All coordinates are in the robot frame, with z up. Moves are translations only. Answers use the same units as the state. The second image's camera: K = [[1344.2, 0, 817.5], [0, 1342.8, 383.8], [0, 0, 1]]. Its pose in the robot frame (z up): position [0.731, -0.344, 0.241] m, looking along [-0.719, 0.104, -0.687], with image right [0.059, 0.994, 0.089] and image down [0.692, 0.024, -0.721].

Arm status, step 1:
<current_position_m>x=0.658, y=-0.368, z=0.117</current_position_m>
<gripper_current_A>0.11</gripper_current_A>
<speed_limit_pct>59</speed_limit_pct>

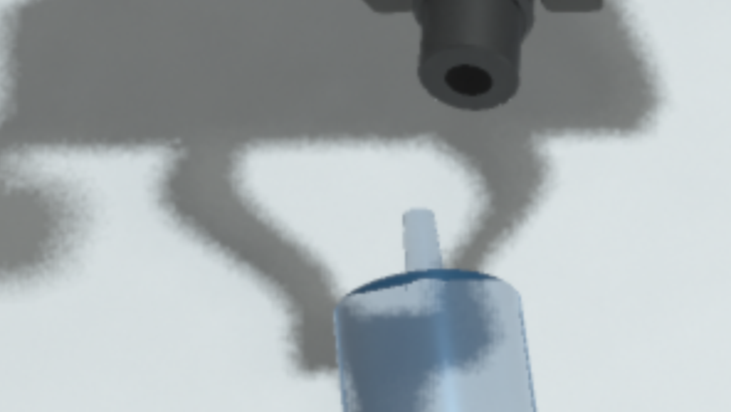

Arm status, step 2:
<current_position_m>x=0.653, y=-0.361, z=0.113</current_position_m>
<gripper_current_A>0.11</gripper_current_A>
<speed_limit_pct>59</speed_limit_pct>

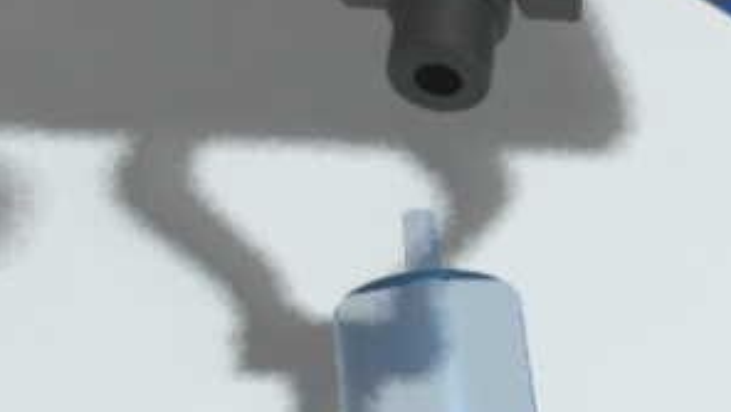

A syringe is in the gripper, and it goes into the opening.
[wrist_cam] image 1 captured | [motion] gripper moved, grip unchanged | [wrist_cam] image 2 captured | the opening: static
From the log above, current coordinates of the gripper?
x=0.653, y=-0.361, z=0.113
